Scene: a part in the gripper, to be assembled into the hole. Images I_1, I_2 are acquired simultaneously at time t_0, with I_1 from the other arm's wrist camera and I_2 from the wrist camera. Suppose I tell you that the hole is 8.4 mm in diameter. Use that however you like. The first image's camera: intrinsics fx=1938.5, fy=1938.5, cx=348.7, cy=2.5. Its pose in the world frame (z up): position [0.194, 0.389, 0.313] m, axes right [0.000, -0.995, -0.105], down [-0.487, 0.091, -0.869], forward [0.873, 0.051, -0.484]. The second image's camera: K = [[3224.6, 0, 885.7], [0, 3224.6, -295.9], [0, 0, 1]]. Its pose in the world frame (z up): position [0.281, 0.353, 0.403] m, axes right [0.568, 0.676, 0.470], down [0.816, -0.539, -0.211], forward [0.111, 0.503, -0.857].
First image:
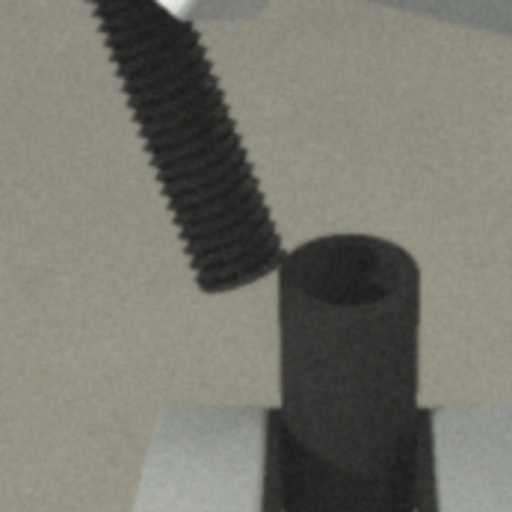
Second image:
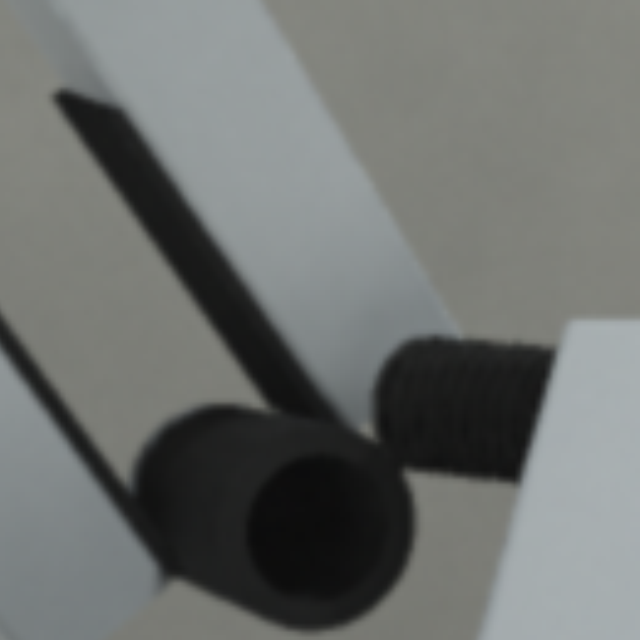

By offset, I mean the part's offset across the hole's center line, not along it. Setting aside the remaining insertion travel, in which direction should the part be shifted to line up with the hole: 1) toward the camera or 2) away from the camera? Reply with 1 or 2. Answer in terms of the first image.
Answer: 2
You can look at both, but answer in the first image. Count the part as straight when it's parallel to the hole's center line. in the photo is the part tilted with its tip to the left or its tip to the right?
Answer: right
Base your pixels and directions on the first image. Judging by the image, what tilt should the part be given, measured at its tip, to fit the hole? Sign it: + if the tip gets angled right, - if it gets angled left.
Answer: -20°
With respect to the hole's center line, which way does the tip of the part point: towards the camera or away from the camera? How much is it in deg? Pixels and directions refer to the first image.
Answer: towards, 21°
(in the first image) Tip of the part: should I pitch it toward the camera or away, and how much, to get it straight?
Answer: Away, 21°
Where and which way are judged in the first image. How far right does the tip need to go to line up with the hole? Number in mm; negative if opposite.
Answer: 8.6
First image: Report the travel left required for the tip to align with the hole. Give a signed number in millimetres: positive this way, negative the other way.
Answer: -8.6
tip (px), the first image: (244, 274)
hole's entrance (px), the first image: (349, 275)
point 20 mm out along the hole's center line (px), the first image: (349, 66)
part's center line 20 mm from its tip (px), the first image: (154, 45)
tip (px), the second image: (416, 402)
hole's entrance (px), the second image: (317, 527)
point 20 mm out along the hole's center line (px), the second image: (408, 558)
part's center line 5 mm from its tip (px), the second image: (477, 409)
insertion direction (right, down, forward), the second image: [-0.40, 0.15, 0.90]
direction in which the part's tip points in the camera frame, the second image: [-0.79, 0.06, 0.61]
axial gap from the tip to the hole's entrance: 1.9 mm
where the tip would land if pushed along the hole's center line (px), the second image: (407, 401)
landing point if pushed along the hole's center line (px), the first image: (244, 292)
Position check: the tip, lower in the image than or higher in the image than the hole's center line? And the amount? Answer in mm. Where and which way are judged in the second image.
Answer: higher, 7.1 mm
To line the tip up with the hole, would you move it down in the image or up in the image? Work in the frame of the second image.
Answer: down
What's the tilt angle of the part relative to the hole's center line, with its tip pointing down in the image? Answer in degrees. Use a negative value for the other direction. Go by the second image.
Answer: -3
